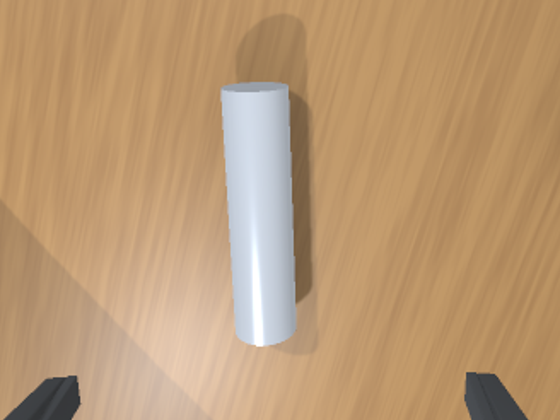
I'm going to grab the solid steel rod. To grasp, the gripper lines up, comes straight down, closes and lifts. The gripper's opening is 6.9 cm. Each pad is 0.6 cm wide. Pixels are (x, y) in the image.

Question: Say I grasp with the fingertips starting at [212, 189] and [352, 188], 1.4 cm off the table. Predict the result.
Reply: It's held firmly, and lifts cleanly.
